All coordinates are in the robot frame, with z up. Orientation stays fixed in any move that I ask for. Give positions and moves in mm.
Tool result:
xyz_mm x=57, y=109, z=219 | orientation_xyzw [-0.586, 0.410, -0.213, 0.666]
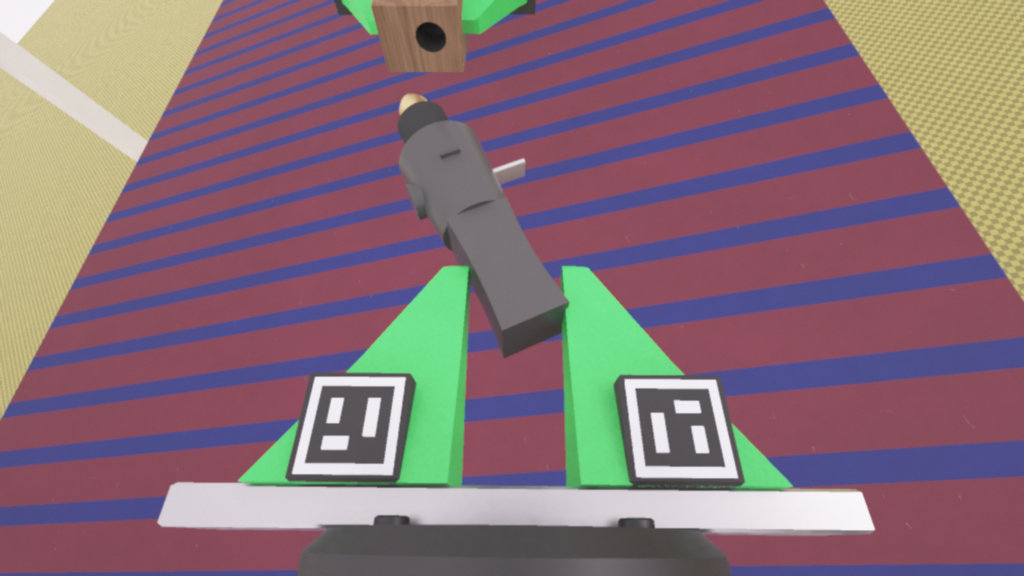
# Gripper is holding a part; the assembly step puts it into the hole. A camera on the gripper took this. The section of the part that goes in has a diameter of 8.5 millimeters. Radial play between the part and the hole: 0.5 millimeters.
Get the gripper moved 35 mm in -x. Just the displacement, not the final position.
x=-35, y=0, z=0
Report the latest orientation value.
[-0.586, 0.410, -0.213, 0.666]
